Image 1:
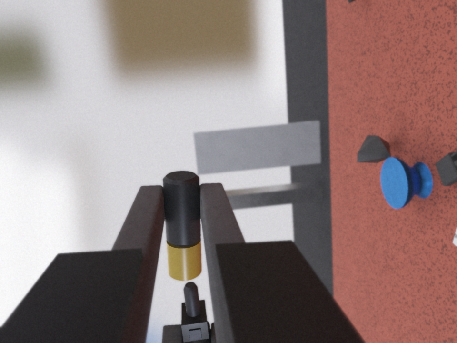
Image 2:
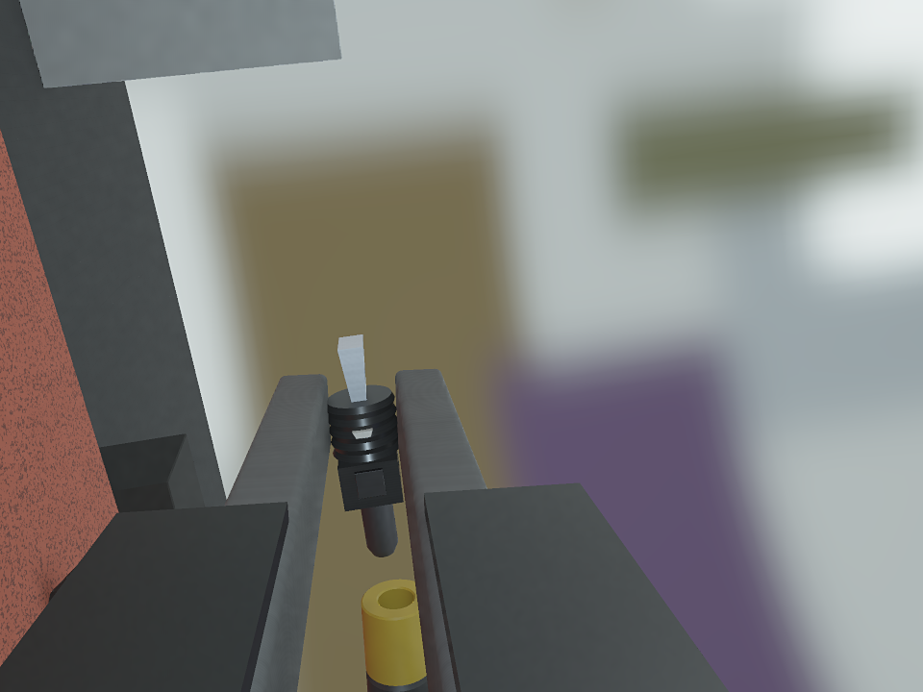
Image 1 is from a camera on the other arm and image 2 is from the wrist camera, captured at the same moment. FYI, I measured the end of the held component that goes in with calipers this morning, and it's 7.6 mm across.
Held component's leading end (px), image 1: [190, 284]
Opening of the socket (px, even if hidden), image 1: [185, 271]
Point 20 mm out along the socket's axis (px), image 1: [186, 304]
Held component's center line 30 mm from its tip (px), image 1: [196, 332]
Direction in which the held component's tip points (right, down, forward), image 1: [-0.09, -0.95, -0.29]
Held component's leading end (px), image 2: [383, 551]
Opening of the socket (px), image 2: [395, 597]
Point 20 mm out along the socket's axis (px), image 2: [391, 521]
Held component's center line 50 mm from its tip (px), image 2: [352, 352]
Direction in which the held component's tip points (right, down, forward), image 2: [0.11, 0.95, 0.28]
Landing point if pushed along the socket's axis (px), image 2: [386, 590]
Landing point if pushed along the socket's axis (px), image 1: [189, 267]

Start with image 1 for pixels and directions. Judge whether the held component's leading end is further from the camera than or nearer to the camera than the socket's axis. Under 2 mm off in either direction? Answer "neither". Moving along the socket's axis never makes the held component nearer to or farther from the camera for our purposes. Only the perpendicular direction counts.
Further

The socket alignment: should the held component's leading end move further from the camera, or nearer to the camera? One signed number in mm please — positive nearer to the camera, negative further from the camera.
3.5

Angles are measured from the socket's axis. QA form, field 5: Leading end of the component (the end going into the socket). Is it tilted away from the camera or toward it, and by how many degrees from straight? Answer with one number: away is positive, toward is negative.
2°

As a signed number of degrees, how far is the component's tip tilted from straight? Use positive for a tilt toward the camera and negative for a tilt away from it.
-2°

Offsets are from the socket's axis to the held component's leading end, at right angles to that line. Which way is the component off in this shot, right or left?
It's off to the right.

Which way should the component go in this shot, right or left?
It should go left.

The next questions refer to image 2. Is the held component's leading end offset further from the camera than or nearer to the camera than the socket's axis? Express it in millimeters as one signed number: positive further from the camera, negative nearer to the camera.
3.5
